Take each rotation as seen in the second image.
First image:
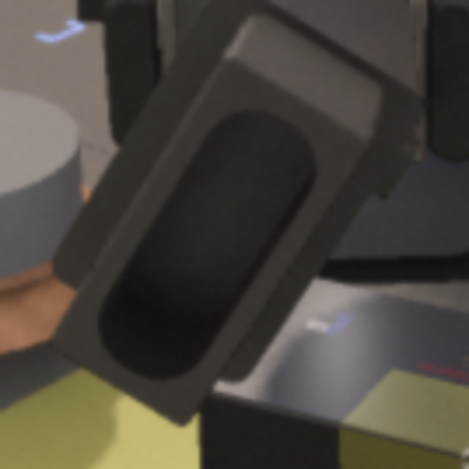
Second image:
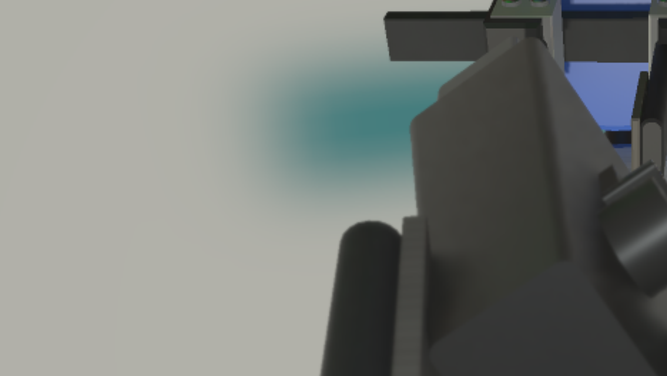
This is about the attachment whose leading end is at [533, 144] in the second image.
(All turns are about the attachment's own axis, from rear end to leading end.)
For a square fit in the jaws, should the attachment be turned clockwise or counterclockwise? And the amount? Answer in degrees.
32° clockwise

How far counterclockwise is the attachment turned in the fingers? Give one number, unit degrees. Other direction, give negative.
32

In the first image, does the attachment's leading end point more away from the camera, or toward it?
toward

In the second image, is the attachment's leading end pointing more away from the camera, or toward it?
away
